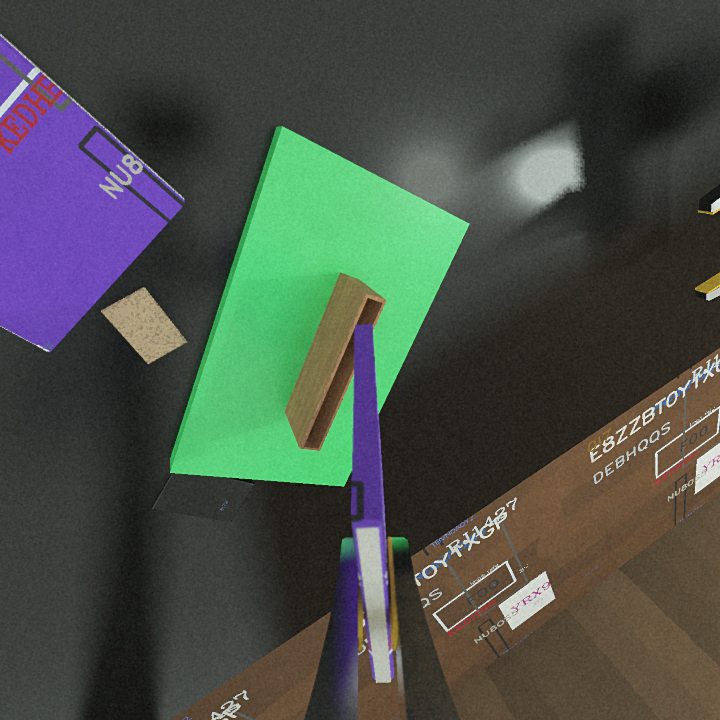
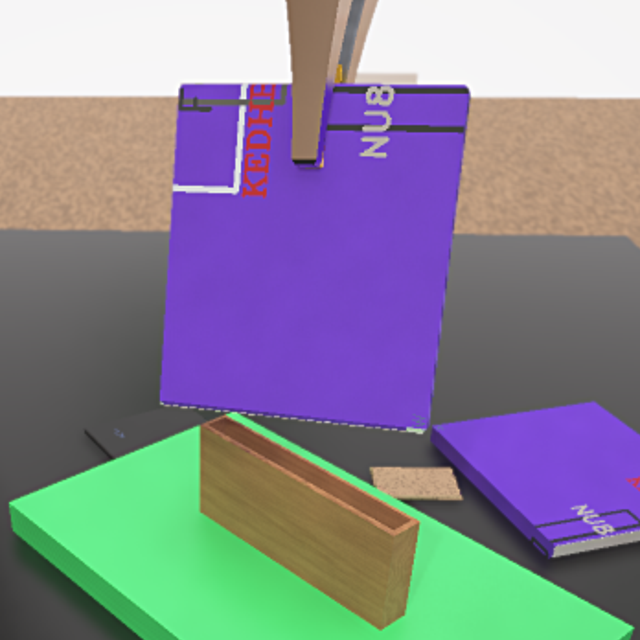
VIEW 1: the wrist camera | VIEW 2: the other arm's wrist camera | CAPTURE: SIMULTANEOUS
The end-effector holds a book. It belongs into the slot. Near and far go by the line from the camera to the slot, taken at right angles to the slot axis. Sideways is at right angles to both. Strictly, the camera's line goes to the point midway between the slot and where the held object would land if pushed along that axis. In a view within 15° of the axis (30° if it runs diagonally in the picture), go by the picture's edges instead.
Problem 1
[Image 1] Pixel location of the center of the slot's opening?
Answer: (341, 378)

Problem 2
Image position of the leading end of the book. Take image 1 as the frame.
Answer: (369, 402)

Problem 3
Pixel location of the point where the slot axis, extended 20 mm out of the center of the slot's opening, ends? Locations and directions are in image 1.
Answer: (357, 401)

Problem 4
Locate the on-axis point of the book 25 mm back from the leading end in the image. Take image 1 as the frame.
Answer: (371, 446)

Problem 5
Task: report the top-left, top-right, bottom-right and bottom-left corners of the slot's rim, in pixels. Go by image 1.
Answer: (367, 297), (382, 302), (318, 448), (303, 446)

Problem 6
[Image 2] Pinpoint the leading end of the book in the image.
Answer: (289, 417)

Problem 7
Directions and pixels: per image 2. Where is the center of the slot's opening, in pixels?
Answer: (301, 468)

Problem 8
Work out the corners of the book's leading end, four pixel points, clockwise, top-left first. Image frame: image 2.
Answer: (162, 404), (168, 403), (425, 431), (424, 433)

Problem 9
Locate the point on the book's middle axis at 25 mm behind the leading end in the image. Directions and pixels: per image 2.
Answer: (298, 323)

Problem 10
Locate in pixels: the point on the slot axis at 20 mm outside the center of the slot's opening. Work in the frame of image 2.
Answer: (306, 405)

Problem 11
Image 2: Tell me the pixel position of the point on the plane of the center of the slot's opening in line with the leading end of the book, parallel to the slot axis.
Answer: (286, 476)

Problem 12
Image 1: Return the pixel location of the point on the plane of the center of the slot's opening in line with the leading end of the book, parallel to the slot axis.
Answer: (354, 380)

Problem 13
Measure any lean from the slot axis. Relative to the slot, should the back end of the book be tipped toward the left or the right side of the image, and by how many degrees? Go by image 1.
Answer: Toward the right side, 21 degrees

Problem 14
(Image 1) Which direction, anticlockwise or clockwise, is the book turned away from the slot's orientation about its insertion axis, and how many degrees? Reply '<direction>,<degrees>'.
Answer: anticlockwise,30

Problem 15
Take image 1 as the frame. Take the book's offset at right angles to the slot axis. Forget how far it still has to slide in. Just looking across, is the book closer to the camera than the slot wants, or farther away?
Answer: farther away

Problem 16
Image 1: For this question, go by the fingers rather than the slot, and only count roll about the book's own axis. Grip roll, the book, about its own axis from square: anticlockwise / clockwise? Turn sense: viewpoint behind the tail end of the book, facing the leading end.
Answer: anticlockwise

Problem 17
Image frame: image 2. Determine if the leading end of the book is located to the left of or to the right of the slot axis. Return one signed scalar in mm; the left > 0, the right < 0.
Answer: 4.3

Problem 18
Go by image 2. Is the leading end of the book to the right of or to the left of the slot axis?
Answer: left
